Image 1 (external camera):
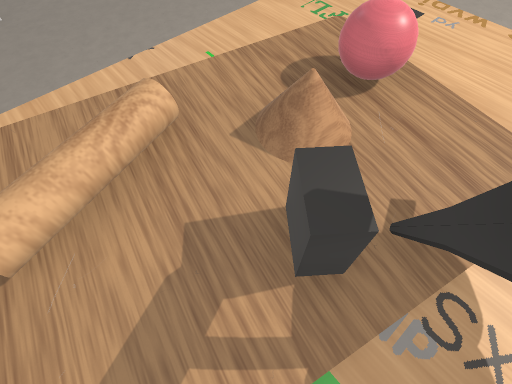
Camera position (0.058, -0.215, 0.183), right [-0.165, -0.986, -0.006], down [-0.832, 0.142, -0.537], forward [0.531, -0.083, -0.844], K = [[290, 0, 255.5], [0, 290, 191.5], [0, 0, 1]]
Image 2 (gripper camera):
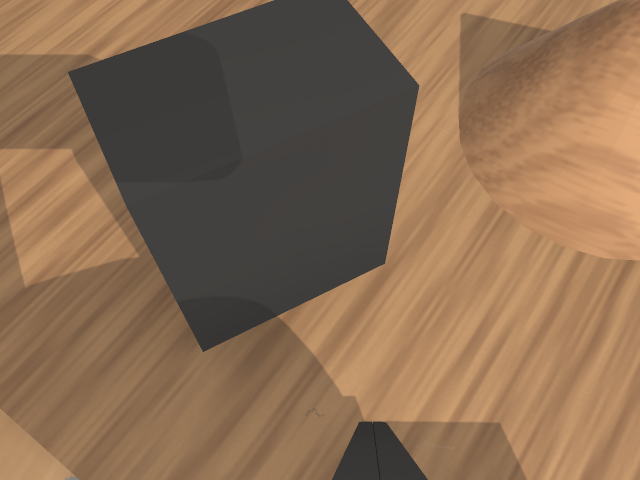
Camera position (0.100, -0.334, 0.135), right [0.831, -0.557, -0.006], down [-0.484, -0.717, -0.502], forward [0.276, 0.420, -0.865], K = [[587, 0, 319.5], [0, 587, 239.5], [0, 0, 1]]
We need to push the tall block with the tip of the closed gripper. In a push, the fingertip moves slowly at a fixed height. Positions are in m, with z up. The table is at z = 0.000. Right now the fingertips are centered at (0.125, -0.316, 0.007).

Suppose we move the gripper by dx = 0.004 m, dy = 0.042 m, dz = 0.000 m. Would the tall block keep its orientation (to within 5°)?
Yes.

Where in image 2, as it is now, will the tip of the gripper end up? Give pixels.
(284, 270)

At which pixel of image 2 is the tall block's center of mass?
(259, 187)

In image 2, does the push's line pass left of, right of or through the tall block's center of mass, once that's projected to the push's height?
Through it
